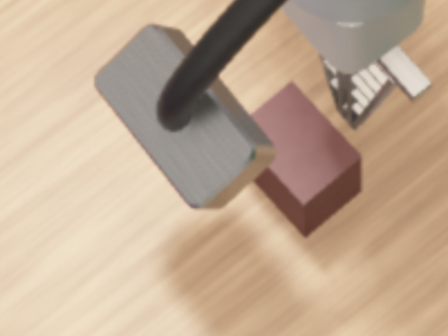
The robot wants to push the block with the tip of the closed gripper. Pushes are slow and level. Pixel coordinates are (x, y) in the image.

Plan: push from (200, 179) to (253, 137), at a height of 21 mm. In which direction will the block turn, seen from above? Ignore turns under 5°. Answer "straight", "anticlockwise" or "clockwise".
clockwise
